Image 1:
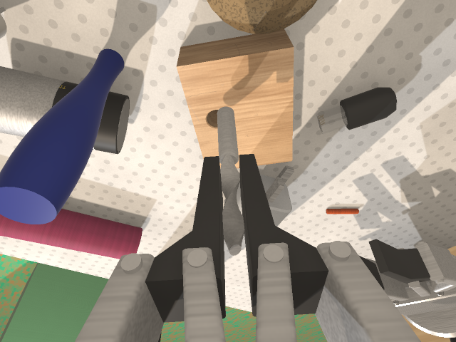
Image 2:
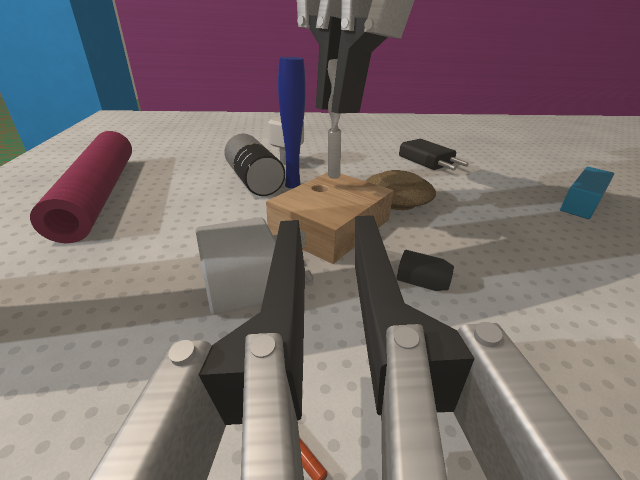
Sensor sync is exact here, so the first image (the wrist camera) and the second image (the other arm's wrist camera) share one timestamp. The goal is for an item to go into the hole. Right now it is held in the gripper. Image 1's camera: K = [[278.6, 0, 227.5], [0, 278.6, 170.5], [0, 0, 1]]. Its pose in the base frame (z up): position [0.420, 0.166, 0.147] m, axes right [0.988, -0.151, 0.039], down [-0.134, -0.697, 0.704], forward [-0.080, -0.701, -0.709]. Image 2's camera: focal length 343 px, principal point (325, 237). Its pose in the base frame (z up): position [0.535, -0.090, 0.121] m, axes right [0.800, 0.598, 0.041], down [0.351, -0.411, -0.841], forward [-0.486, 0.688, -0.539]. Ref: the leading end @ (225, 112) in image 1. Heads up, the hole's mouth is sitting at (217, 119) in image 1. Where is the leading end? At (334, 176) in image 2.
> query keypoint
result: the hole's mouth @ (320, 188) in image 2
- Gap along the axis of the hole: 7.5 mm

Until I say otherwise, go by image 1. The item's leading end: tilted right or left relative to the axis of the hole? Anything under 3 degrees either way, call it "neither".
neither
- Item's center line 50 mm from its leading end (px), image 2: (334, 99)

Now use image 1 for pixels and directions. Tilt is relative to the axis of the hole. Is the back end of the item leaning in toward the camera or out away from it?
away

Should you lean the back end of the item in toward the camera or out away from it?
toward
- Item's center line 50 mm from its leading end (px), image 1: (231, 196)
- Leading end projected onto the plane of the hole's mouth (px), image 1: (225, 104)

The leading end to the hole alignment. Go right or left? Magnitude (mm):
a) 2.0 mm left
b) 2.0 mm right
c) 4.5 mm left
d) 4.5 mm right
c

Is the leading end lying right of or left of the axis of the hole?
Right
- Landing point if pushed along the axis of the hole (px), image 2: (333, 186)

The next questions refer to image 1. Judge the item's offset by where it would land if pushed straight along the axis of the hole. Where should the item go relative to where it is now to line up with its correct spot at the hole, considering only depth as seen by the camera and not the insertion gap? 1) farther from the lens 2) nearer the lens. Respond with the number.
1

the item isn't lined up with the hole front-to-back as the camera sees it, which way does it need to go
back, away from the camera
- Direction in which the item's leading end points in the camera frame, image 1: [-0.05, -0.76, 0.65]
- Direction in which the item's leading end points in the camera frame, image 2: [0.01, 0.81, 0.59]

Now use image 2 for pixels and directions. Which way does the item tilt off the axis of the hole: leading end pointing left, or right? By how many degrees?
Right, 2.8 degrees

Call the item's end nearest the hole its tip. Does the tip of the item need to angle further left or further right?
Further left

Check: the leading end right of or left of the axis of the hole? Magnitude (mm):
Right, 9.3 mm

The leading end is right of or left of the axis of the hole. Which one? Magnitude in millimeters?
Right, 9.3 mm

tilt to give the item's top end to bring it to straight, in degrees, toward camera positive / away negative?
-3.7°
